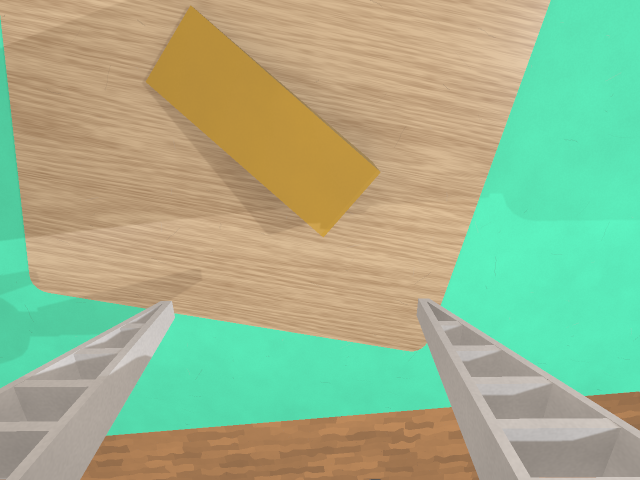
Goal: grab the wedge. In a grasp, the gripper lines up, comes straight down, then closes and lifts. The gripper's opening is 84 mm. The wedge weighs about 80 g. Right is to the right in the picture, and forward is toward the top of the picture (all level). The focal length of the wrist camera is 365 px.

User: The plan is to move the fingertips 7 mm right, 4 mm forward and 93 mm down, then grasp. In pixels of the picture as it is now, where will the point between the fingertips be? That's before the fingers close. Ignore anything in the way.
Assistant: (318, 215)

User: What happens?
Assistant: It slips out of the fingers as they lift.

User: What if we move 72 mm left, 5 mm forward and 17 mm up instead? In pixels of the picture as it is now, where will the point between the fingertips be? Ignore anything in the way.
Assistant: (49, 324)

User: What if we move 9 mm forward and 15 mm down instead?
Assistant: (297, 264)
